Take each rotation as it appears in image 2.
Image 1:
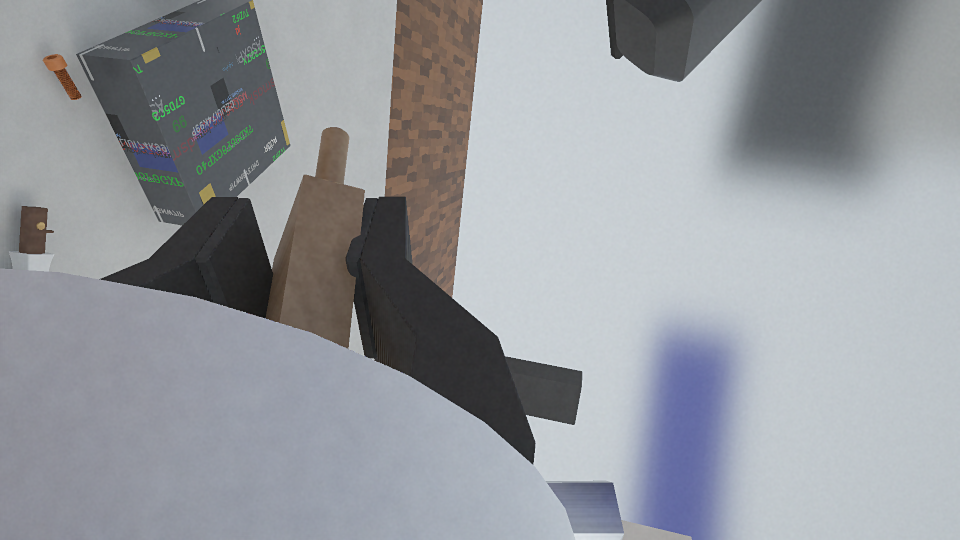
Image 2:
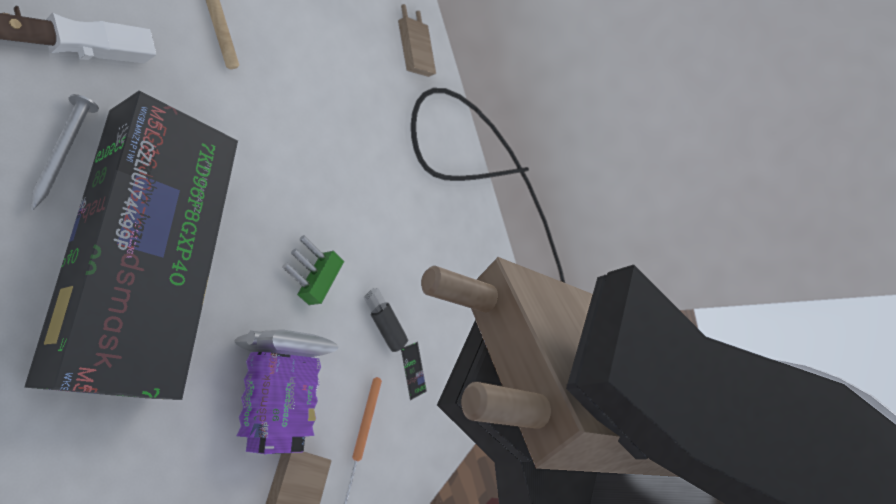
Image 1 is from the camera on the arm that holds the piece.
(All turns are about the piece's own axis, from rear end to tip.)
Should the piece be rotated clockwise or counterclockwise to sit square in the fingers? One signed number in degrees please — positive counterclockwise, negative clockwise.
-27
